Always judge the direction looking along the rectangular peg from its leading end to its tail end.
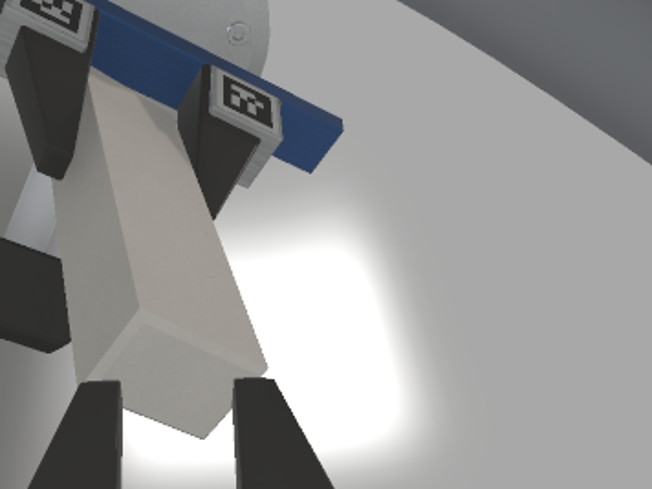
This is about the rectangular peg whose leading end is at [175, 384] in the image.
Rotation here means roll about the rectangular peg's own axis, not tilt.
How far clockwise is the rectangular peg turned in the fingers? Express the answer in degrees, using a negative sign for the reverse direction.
8
